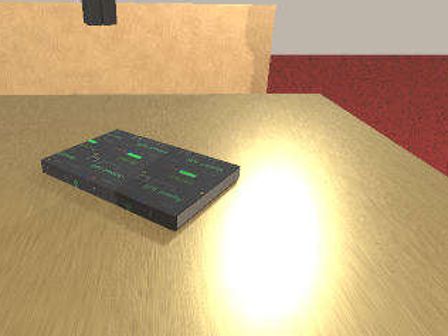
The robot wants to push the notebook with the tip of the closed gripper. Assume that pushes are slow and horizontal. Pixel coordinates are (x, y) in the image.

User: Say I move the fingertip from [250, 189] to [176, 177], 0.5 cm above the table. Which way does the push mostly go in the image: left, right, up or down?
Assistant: left

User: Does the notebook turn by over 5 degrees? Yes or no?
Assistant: No
